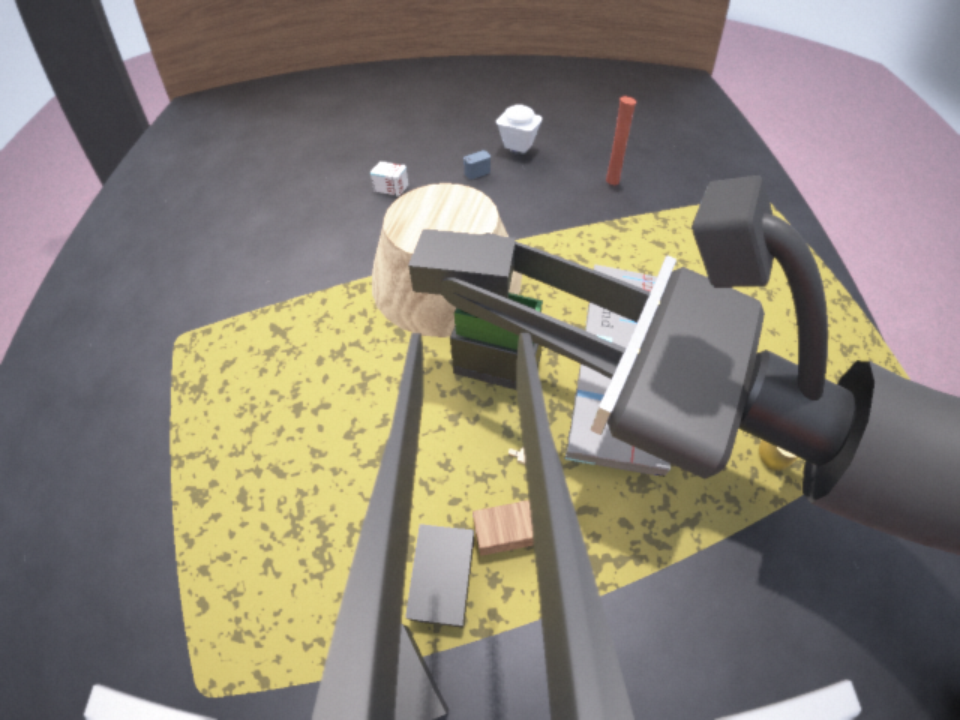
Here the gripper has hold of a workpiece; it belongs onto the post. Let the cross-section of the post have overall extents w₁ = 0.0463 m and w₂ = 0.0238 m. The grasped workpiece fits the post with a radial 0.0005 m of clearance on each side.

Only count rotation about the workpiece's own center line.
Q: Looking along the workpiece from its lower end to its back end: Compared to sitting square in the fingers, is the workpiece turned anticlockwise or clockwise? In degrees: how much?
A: 19 degrees clockwise
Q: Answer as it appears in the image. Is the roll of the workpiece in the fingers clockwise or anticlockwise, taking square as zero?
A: anticlockwise
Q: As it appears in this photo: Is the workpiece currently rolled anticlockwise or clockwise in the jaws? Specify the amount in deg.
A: 19 degrees anticlockwise
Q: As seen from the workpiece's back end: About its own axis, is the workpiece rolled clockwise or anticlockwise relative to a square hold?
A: anticlockwise
